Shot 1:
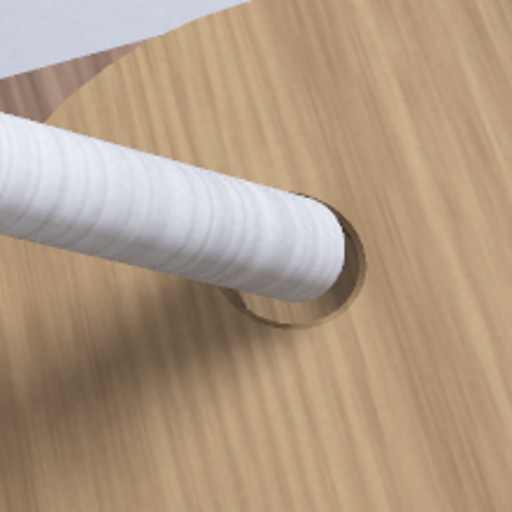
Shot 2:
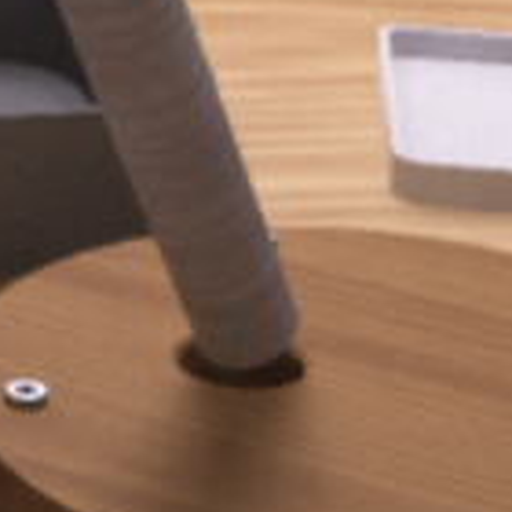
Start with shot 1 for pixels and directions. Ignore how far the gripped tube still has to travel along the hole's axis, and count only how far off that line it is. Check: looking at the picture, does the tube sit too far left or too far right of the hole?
Too far right

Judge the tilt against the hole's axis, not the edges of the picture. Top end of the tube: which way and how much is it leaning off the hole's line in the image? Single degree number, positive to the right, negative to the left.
-30°

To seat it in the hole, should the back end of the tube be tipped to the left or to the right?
right

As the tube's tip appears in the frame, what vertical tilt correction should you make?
Tip tilted up

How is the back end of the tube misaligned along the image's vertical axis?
Tilted up
